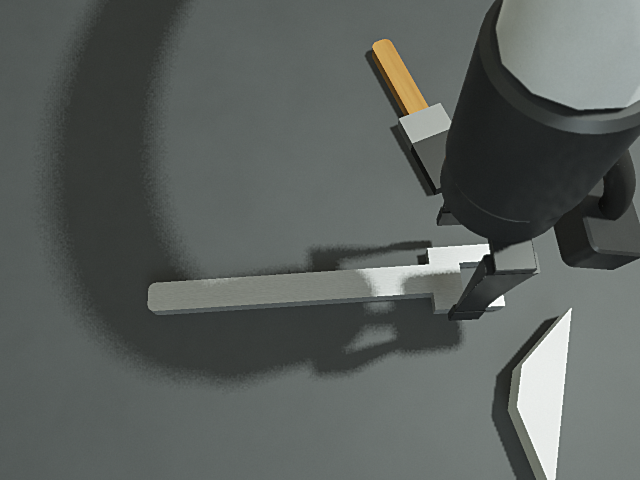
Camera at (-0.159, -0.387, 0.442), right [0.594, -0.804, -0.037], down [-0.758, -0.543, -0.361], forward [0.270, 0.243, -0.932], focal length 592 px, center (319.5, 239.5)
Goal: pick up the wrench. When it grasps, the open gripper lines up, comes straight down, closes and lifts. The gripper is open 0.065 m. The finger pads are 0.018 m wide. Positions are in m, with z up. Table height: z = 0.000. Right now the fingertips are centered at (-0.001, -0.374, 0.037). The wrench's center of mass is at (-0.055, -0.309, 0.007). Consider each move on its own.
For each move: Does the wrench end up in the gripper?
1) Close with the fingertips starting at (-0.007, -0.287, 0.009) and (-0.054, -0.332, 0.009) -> Yes
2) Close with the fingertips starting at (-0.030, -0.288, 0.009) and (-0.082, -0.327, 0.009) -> Yes
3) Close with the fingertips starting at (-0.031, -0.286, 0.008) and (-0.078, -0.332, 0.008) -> Yes
